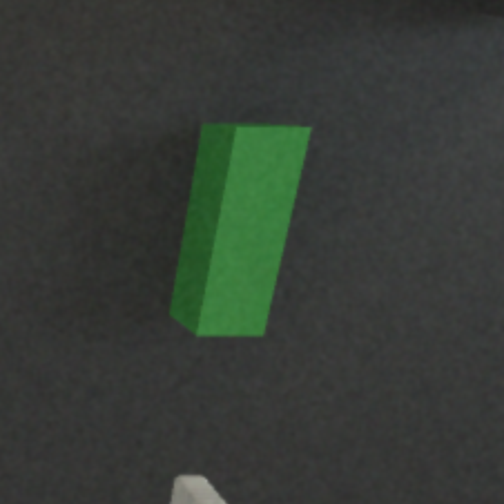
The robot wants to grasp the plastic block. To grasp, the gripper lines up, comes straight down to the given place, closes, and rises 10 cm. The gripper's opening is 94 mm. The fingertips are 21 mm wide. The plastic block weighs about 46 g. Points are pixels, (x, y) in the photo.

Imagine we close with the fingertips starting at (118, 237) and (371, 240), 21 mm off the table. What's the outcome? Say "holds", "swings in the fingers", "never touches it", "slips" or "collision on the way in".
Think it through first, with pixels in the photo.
Way in: clear.
The fingers overlap it by 5 mm from their tips.
Width at the pads: 24 mm
Once gripped, the pads press on it head-on.
Weight: about 46 g
Center of mass: (233, 230), 2 mm horizontally from the middle of where it's gripped
The pads can hold that.
Answer: holds
